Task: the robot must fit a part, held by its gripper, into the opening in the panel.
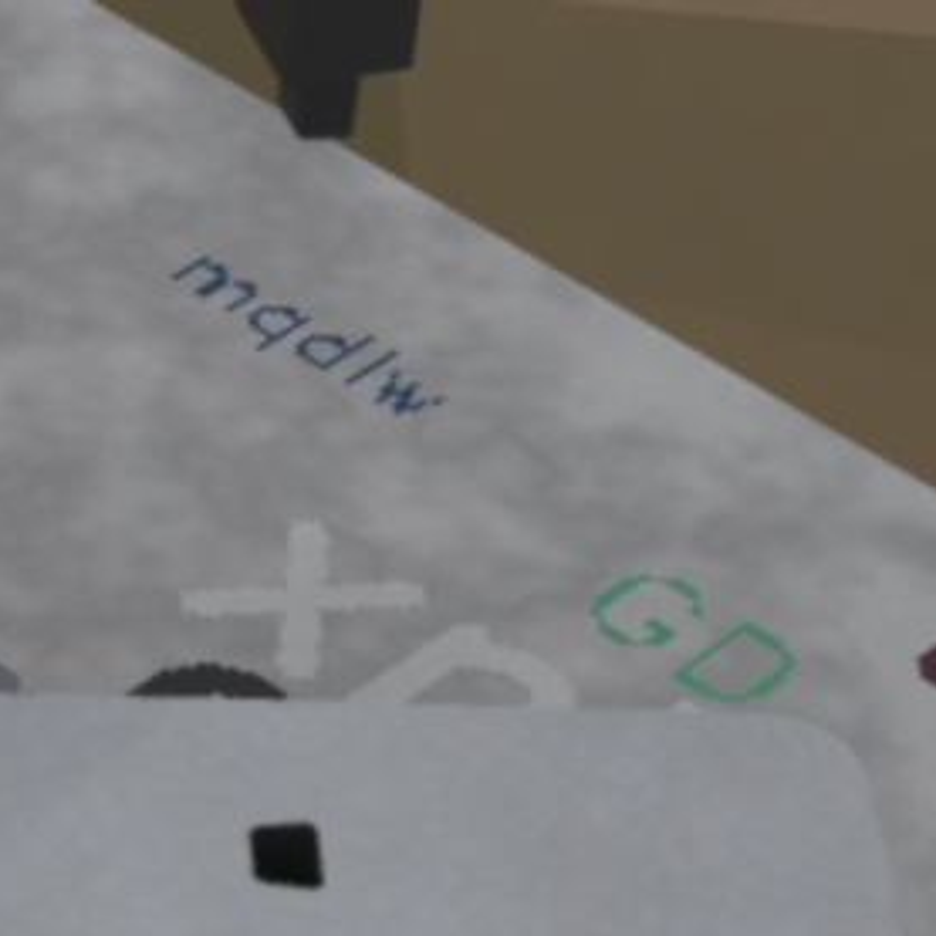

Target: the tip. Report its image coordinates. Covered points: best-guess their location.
(313, 116)

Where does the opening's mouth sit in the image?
(285, 855)

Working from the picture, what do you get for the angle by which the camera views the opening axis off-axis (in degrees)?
48.4°

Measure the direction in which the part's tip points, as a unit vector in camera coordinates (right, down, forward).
[-0.04, 0.73, 0.69]

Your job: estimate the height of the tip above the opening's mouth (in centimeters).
2.35 cm

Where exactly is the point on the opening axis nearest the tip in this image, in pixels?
(334, 500)

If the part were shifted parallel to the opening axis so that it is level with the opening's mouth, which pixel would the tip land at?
(269, 463)

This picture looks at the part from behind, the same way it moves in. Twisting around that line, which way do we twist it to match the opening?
Clockwise.

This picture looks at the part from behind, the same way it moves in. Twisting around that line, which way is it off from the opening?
Counterclockwise.

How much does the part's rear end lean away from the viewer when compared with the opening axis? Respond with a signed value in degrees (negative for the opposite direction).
-1.4

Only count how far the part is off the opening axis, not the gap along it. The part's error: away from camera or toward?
Away from the camera.
